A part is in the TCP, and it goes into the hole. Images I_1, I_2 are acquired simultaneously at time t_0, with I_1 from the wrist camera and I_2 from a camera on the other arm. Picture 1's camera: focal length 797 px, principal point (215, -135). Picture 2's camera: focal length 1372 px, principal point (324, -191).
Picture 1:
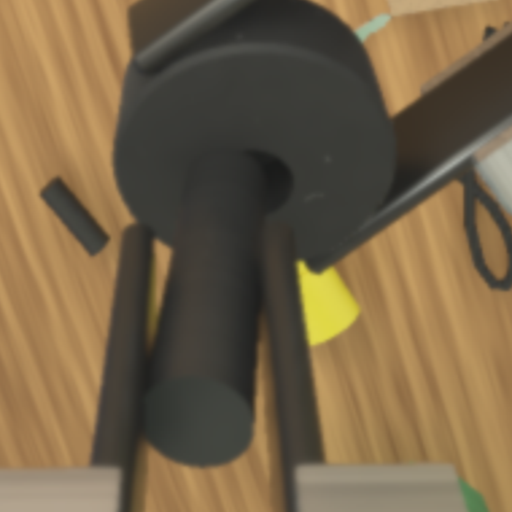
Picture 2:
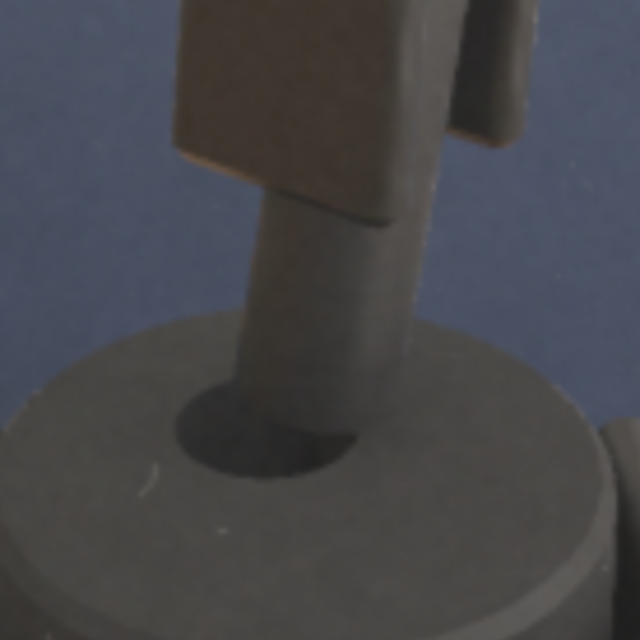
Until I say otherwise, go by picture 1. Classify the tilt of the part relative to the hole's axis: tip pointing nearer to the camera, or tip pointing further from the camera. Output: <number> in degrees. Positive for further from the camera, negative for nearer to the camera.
6.5
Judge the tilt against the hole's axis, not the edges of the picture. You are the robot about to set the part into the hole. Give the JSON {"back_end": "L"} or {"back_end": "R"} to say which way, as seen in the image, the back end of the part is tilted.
{"back_end": "L"}
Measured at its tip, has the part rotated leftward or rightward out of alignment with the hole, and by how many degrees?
Rightward, 5.7°
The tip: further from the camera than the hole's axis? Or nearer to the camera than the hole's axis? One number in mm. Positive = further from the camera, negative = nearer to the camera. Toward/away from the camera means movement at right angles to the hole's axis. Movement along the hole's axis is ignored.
-2
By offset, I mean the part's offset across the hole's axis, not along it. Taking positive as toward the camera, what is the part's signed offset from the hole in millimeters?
+2 mm
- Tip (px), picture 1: (226, 183)
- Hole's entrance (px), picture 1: (250, 184)
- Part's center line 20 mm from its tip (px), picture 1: (214, 278)
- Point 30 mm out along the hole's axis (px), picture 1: (262, 356)
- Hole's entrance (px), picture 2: (267, 424)
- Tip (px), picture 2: (315, 387)
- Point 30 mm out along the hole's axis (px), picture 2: (269, 43)
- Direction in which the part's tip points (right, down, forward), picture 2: [-0.16, 0.98, 0.08]
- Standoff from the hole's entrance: 2 mm
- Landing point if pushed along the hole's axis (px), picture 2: (315, 407)
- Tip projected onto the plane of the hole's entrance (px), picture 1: (226, 176)
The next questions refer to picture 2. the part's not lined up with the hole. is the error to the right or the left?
to the right
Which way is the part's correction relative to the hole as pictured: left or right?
Left
